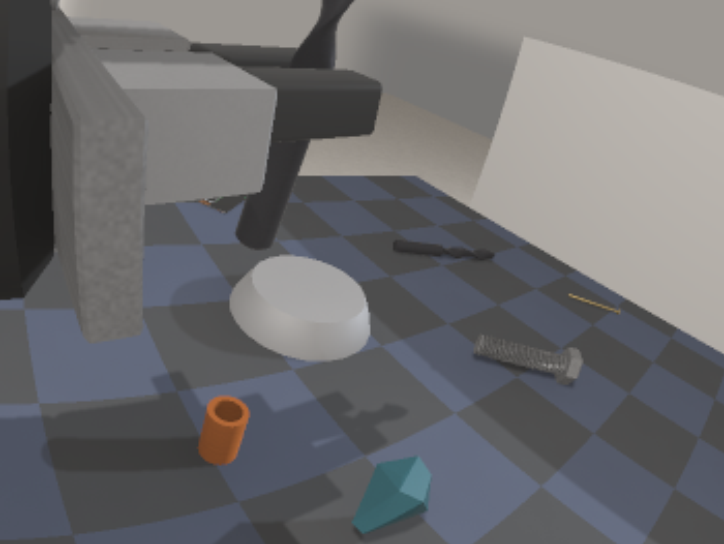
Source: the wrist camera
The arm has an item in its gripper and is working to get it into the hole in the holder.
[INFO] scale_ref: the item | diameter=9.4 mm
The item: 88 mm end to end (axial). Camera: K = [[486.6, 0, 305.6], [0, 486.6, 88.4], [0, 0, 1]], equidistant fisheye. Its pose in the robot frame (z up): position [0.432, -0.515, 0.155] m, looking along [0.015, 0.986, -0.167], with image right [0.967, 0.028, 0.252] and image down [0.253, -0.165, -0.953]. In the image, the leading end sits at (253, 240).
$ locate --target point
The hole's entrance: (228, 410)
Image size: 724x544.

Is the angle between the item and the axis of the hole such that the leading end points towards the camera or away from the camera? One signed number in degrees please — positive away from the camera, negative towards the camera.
3
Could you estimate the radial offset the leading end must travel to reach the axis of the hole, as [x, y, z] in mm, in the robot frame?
[5.5, 12.3, 0.0]
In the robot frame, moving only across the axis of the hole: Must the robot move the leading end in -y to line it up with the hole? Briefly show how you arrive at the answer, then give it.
Move right ≈ 5.3 mm, along [1.00, -0.01, 0.00]
Move away from the camera ≈ 12.4 mm, along [0.01, 1.00, 0.00]
y: 5.3 × -0.01 + 12.4 × 1.0 = 12.3 mm
=> no
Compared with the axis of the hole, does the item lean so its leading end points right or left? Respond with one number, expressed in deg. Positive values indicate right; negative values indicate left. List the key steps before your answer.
Leading end at (253, 240)
50 mm back along its center line: (322, 39)
If it were straight, that would be at (306, 33)
The difference has a component of 16.9 px right
At about 4.8 px/mm, that's 16.9 / 4.8 = 3.5 mm
Its top leans asin(3.5 / 50) = 4° that way, so its leading end points left
=> -4
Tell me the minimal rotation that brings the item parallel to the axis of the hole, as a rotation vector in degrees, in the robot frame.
[-3, -4, 0]
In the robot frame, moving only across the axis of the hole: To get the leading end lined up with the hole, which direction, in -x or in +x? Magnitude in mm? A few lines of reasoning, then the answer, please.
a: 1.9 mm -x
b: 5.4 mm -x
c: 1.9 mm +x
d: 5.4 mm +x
Move right ≈ 5.3 mm, along [1.00, -0.01, 0.00]
Move away from the camera ≈ 12.4 mm, along [0.01, 1.00, 0.00]
x: 5.3 × 1.0 + 12.4 × 0.01 = 5.4 mm
=> d
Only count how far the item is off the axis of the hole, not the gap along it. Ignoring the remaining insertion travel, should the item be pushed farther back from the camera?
Yes.
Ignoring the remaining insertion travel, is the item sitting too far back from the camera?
No.
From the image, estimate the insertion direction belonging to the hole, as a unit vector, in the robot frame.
[0.00, 0.00, -1.00]
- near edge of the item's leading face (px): (250, 248)
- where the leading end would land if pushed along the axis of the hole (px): (205, 432)
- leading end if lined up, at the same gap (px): (279, 224)
